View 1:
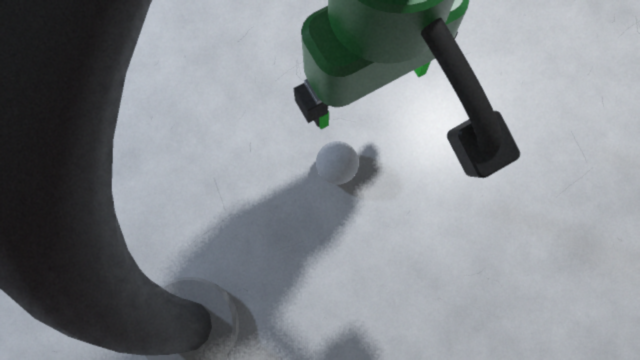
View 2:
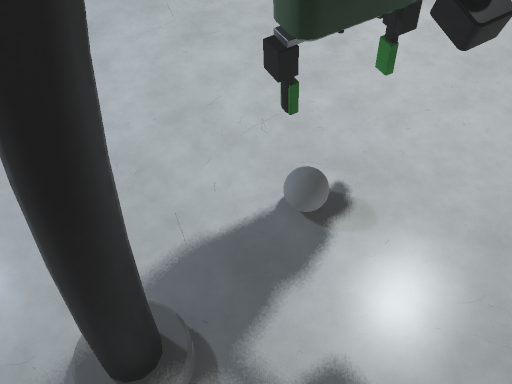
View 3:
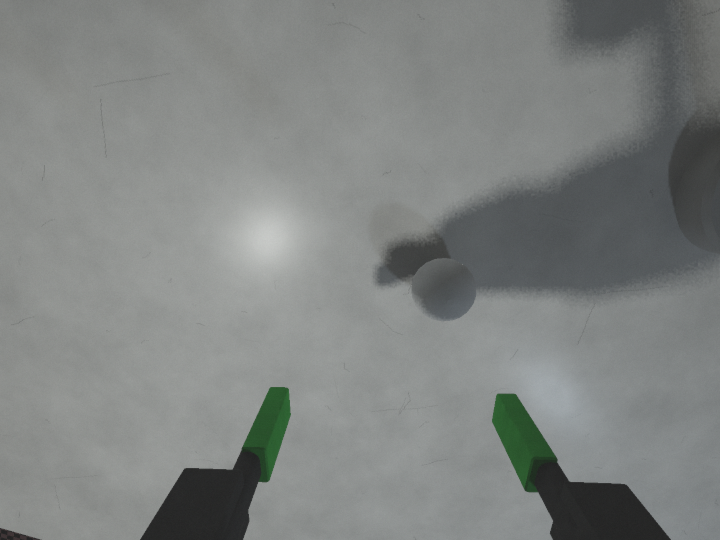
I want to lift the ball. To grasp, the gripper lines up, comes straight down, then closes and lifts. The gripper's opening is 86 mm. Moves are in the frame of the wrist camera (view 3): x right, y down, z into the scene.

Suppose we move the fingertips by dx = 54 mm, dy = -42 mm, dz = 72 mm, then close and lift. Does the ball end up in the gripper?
Yes

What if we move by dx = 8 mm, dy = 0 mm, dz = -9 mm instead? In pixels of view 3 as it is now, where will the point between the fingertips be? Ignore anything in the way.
(412, 415)

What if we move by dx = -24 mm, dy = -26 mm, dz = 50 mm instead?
(342, 323)
